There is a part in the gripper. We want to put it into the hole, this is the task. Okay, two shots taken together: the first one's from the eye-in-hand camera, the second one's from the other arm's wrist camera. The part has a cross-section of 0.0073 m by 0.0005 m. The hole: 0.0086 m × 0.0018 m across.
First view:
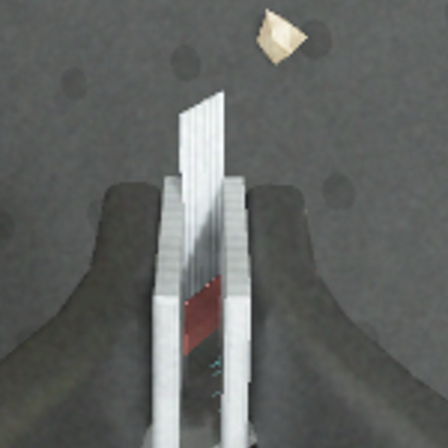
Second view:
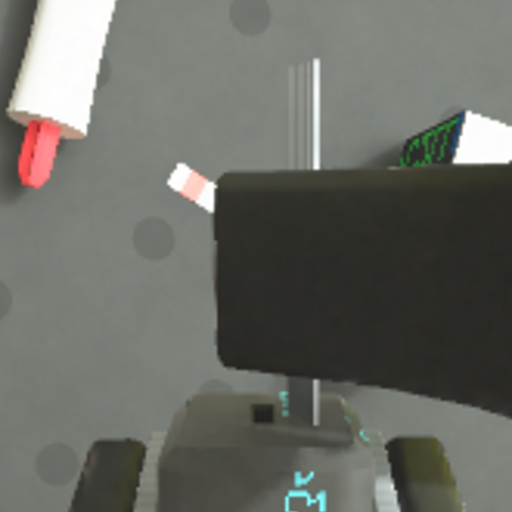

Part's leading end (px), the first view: (202, 370)
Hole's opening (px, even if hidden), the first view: (198, 350)
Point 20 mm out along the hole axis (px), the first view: (198, 179)
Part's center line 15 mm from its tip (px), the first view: (202, 242)
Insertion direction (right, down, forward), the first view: [0.01, 0.88, 0.47]
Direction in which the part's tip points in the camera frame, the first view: [0.01, 0.88, 0.47]
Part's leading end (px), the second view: (301, 417)
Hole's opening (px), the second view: (263, 413)
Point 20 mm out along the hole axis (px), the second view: (261, 185)
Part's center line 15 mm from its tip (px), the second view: (301, 243)
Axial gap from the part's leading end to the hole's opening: 0.1 mm
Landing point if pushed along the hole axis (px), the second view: (301, 419)
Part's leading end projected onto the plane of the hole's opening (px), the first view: (202, 371)

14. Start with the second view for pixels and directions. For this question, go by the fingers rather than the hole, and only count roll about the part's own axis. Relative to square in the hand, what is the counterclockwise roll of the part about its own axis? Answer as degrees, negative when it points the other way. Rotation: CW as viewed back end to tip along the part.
-31

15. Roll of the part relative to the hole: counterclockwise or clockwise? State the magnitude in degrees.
Counterclockwise, 17°

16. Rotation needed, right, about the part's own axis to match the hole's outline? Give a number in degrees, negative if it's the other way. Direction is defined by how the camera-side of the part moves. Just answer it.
-17

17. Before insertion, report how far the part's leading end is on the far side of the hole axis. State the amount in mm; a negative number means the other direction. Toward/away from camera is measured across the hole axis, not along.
-2.4

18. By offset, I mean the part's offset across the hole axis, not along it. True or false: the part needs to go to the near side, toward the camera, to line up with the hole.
False
